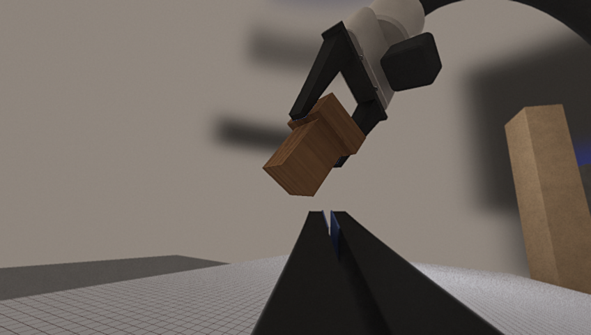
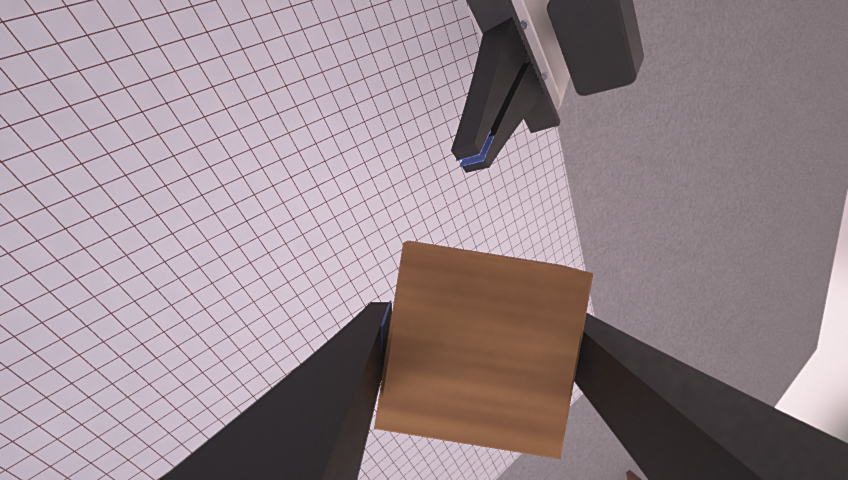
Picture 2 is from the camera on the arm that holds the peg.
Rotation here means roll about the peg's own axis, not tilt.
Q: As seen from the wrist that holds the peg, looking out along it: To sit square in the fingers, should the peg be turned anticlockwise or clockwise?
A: Anticlockwise
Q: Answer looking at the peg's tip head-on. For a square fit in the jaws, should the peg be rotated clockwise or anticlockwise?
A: Clockwise
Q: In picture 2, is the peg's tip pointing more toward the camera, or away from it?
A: Away
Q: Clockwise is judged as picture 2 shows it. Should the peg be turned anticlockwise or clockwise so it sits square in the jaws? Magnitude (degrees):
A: Anticlockwise, 9°
